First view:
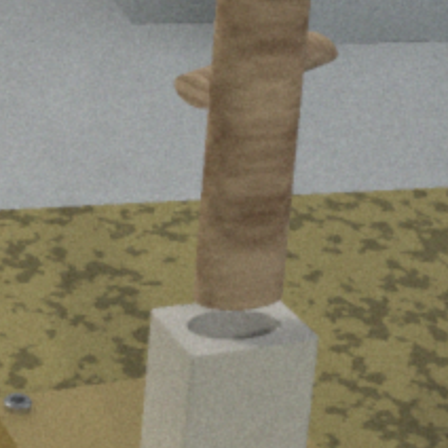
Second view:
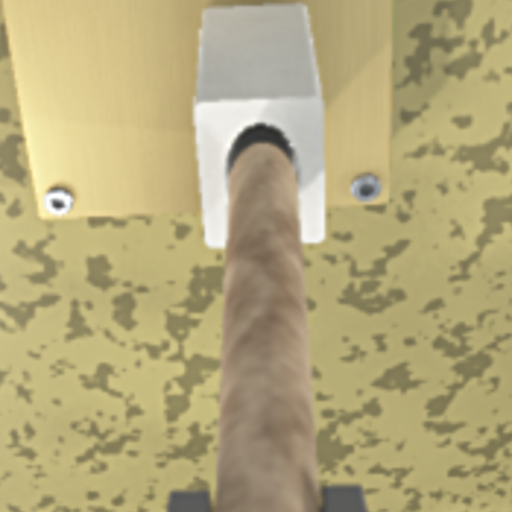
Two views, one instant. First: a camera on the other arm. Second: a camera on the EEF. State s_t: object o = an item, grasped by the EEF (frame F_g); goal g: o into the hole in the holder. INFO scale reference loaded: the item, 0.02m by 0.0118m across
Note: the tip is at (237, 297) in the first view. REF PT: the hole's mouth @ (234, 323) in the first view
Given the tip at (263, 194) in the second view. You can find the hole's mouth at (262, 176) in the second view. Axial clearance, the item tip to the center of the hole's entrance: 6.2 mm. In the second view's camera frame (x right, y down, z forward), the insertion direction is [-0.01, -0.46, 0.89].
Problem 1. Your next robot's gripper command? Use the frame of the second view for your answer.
It's lined up and straight, so slide it straight in.
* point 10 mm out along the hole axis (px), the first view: (238, 280)
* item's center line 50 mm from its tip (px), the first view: (257, 69)
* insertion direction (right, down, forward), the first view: [-0.06, 0.96, 0.28]
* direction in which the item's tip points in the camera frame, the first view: [-0.05, 0.96, 0.26]
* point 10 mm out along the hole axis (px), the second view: (263, 208)
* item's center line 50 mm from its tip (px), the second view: (266, 411)
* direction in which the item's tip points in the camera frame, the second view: [0.01, -0.46, 0.89]
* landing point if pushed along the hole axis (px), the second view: (262, 175)
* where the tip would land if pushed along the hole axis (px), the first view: (235, 324)
